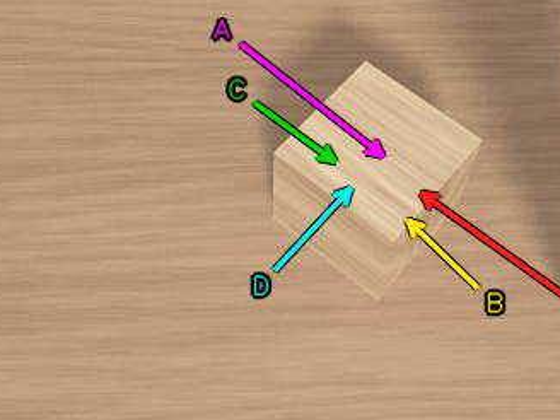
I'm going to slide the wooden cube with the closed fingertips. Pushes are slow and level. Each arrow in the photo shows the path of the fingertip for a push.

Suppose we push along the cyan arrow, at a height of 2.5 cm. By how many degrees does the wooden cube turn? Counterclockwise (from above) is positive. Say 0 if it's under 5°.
0
